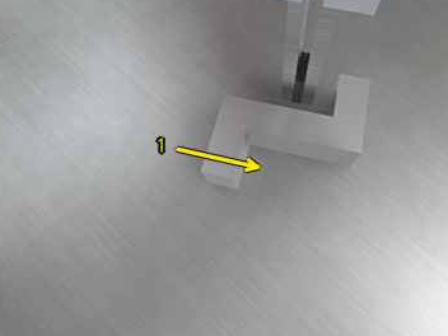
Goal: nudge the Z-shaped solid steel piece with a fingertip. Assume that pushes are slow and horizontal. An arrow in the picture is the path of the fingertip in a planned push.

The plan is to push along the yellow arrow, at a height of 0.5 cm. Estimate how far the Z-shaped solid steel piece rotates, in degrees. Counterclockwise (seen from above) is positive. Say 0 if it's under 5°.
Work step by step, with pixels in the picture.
The push goes from [177, 149] to [257, 167].
In the picture, it goes mostly right.
The center of mass is at [289, 131]. Projected to the push's height, it's at [288, 135].
The push's line passes below the center of mass.
Pushing right, below the center of mass, turns it counterclockwise.
Answer: 13
